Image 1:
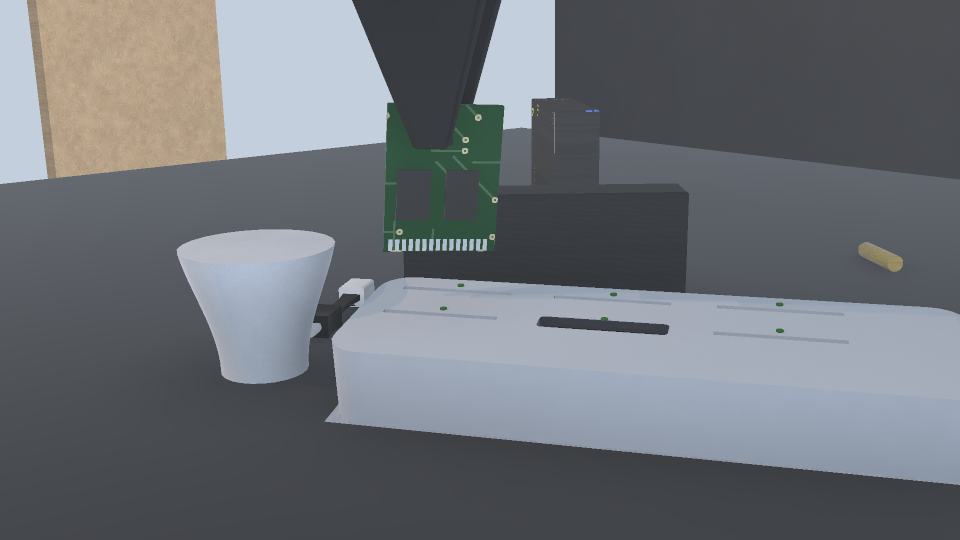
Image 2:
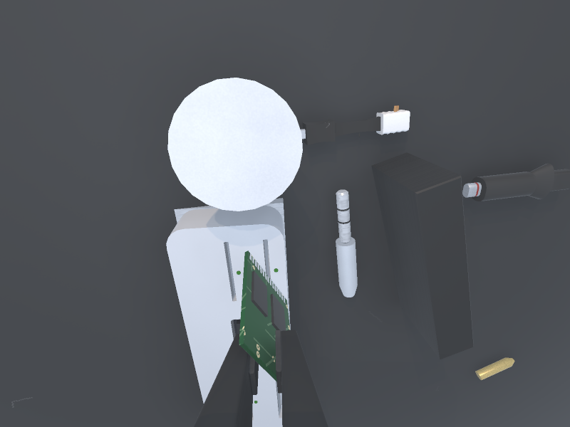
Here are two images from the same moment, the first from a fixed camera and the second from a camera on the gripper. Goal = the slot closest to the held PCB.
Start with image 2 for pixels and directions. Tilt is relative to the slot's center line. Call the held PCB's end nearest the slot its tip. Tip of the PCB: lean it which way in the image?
Right
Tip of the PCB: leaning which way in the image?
Left
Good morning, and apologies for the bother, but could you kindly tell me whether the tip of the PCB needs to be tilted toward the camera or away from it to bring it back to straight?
Away
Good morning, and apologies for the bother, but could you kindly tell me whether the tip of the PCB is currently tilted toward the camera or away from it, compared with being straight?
Toward
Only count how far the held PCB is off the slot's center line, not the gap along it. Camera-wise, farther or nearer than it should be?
Nearer
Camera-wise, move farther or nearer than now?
Farther
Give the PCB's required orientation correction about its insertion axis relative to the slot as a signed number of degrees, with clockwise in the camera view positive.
26°
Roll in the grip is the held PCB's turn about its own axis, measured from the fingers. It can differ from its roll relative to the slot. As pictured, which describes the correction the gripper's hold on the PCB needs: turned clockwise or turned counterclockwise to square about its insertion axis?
It needs to be turned clockwise.
